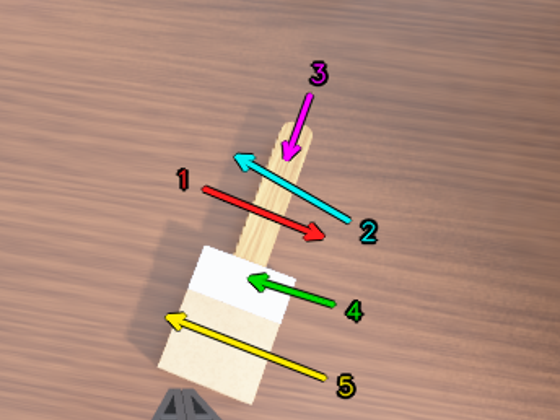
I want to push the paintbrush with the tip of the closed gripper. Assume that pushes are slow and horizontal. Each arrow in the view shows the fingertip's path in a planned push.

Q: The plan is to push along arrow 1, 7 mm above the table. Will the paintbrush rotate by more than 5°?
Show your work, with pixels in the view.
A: The push goes from (205, 189) to (320, 236).
In the view, it goes mostly right.
The center of mass is at (243, 276).
The push's line passes above the center of mass.
Pushing right, above the center of mass, turns it clockwise.
Answer: Yes
